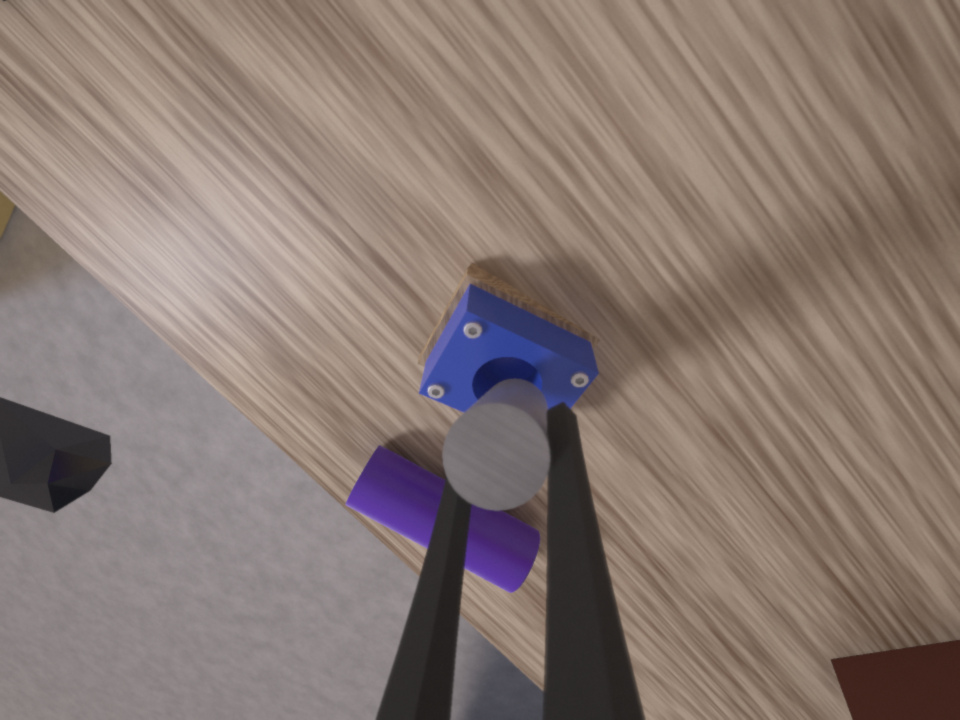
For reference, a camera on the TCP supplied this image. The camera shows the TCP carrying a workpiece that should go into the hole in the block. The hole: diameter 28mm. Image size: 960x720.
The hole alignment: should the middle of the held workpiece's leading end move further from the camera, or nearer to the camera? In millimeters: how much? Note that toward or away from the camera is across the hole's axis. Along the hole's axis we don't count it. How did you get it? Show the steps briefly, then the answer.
Tip at (515, 411), hole at (507, 385)
Gap along the axis ≈ 11.8 mm
Pushed straight in, it lands at (514, 392)
Its miss has a component of 6.7 px further from the camera
Scale that way ≈ 1.99 px/mm
Offset = 6.7 / 1.99 = 3.4 mm
Answer: Nearer, 3.4 mm

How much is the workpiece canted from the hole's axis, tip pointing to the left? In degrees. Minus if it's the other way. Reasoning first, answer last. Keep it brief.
Tip at (515, 411)
50 mm back along its center line: (505, 434)
If it were straight, that would be at (517, 517)
The difference has a component of 11.4 px to the left
At about 3.39 px/mm, that's 11.4 / 3.39 = 3.4 mm
Its back end leans asin(3.4 / 50) = 4° that way, so its tip points to the right
Answer: -4

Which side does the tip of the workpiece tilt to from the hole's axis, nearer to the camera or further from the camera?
Further

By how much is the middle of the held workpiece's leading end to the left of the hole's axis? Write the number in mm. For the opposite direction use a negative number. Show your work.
Tip at (515, 411), hole at (507, 385)
Gap along the axis ≈ 11.8 mm
Pushed straight in, it lands at (514, 392)
Its miss has a component of 7.5 px to the right
Scale that way ≈ 2.5 px/mm
Offset = 7.5 / 2.5 = 3.0 mm
Answer: -3.0
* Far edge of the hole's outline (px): (507, 412)
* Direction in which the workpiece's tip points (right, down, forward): [0.13, -0.03, 0.99]
